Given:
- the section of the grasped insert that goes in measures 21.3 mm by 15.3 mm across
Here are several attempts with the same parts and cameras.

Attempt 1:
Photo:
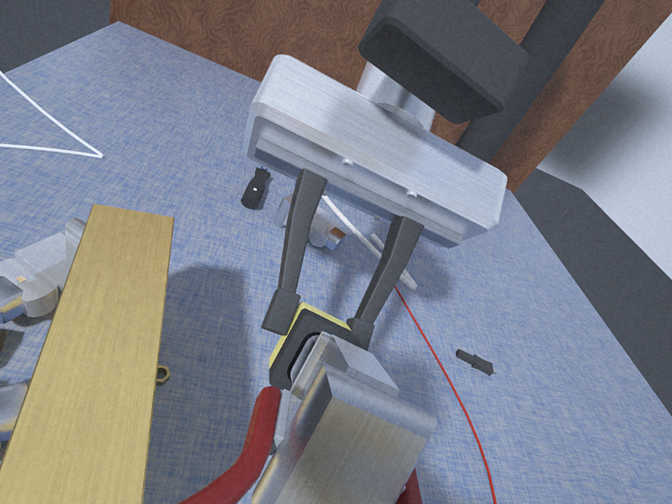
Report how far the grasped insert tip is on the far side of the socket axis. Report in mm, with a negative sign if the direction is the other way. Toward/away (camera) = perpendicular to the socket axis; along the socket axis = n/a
-0.6

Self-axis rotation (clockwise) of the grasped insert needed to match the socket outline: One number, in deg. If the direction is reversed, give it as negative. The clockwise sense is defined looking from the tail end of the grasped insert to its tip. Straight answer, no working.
0

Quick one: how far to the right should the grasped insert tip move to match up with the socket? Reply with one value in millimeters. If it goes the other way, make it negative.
-0.5
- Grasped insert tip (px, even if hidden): (316, 362)
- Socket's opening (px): (314, 361)
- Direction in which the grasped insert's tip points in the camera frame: [-0.17, -0.09, 0.98]
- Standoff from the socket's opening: 2.4 mm

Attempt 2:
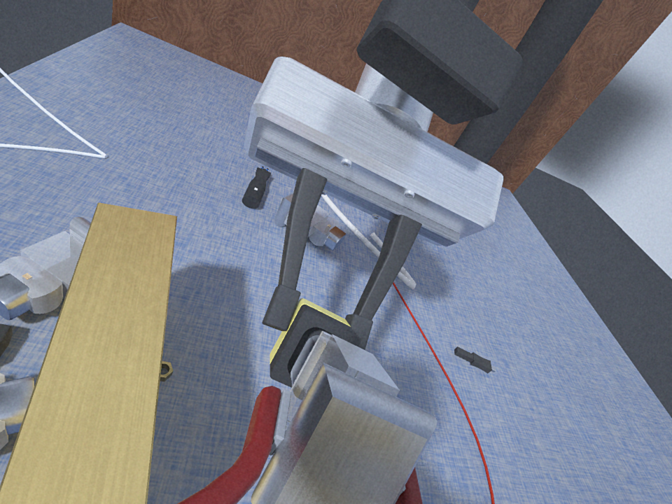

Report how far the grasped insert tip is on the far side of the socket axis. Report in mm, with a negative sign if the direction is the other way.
0.0

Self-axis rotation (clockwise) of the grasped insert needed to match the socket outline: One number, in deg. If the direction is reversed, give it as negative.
0

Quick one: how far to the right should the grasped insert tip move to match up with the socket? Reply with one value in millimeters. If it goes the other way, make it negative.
0.0
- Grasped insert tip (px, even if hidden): (316, 362)
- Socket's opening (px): (314, 356)
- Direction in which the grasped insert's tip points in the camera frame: [-0.17, -0.09, 0.98]
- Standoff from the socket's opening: 6.3 mm

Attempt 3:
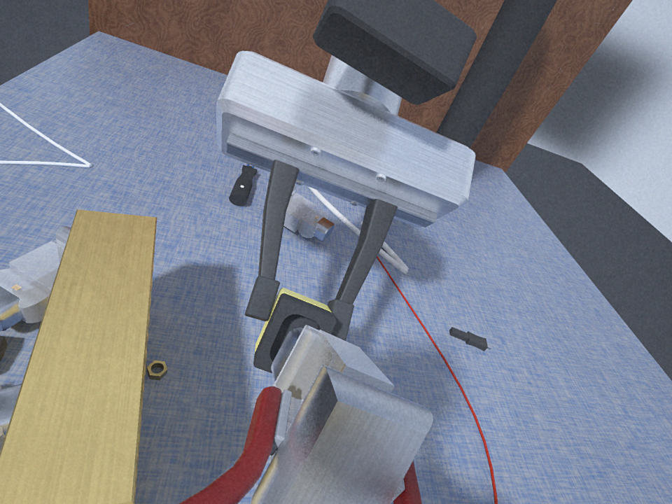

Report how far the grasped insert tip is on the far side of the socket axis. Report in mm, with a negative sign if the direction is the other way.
0.5

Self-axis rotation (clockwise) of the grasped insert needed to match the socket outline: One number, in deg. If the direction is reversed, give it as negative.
-4

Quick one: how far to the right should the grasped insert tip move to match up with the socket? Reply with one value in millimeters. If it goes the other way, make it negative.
0.3
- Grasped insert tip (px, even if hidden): (296, 354)
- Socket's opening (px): (295, 342)
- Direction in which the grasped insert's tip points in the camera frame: [-0.29, -0.15, 0.94]
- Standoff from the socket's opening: 12.1 mm

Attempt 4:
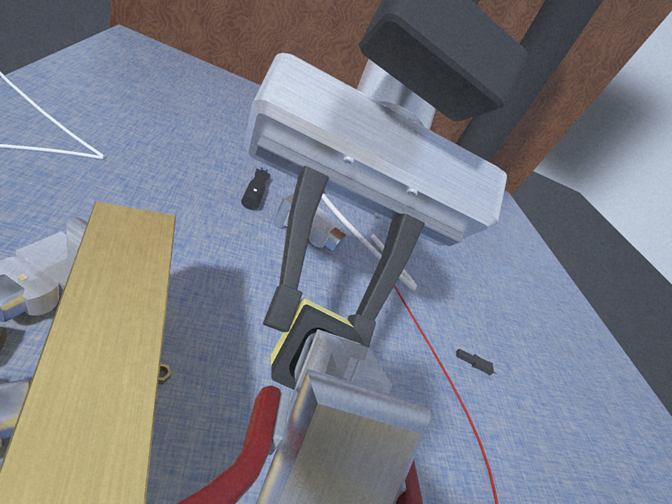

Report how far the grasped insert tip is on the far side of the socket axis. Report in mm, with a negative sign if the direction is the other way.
-0.1

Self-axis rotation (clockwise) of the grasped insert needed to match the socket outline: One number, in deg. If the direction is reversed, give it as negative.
8

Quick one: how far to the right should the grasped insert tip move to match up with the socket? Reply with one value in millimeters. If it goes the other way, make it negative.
-0.6
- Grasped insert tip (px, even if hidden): (318, 359)
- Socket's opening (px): (316, 357)
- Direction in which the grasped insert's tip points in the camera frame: [-0.14, -0.12, 0.98]
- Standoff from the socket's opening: 2.8 mm

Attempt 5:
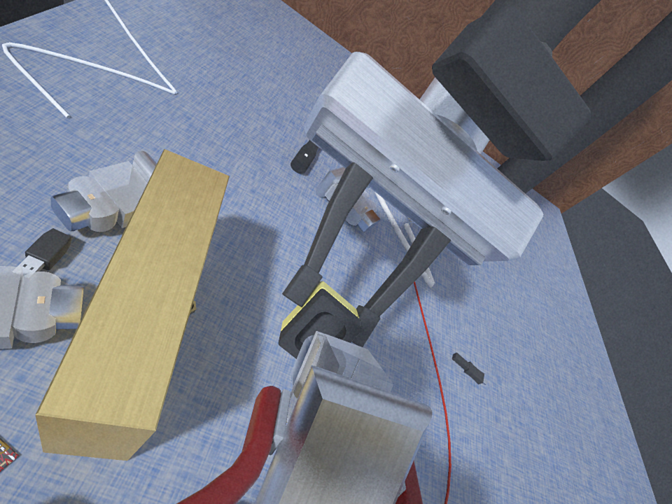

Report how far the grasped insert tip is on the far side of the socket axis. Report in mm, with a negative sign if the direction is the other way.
-0.8

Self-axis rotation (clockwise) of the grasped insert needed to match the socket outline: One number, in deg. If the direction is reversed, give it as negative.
19

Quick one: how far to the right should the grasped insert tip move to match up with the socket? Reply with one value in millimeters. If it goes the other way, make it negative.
2.3
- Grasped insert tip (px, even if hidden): (315, 361)
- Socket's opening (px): (320, 336)
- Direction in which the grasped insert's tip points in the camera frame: [-0.17, -0.09, 0.98]
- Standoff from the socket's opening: 24.2 mm

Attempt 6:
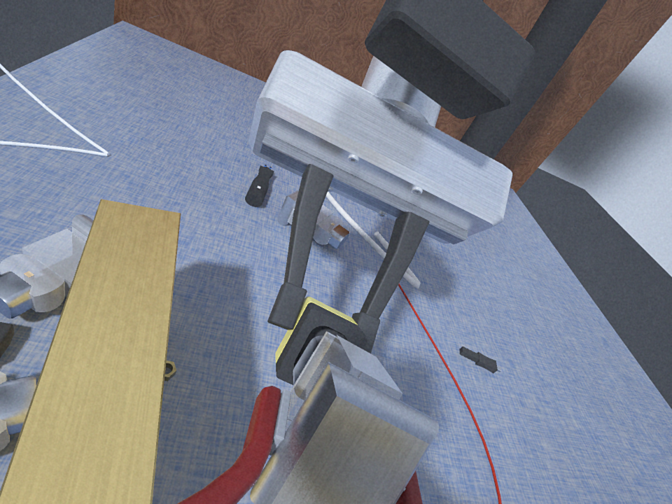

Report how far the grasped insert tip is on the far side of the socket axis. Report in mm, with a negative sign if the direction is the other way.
1.2

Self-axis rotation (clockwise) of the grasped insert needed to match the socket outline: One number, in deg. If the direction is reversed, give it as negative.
-3

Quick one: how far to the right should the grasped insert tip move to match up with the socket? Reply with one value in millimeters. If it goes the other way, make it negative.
2.0
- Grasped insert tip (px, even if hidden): (318, 362)
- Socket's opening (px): (321, 355)
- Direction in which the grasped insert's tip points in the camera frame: [-0.15, -0.09, 0.98]
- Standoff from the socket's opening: 3.0 mm

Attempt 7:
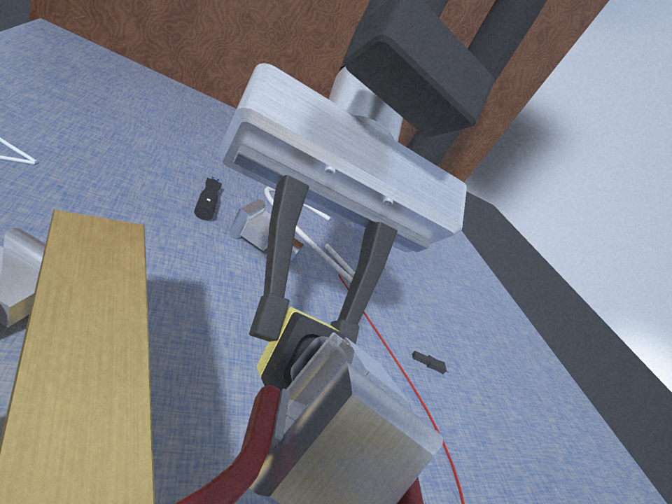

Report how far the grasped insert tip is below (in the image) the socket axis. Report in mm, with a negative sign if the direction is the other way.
-1.6

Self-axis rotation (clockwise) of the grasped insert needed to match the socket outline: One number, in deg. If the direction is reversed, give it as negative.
-11

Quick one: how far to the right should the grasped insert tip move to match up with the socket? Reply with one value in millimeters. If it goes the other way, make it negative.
-1.9
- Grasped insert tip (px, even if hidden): (317, 363)
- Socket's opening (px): (310, 363)
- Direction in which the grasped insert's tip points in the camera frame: [-0.17, -0.09, 0.98]
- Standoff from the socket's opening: 4.3 mm

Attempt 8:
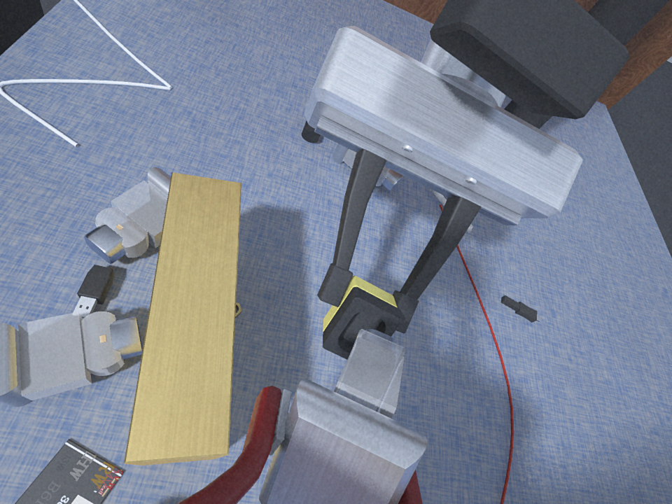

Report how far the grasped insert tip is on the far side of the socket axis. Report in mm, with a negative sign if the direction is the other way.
-7.6

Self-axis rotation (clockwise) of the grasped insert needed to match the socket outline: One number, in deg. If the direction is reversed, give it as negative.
12

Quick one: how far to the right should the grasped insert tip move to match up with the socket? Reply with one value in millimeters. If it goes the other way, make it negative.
-3.8
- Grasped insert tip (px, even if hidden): (373, 354)
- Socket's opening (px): (361, 334)
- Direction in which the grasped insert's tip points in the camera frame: [0.25, -0.21, 0.94]
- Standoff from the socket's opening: 25.9 mm
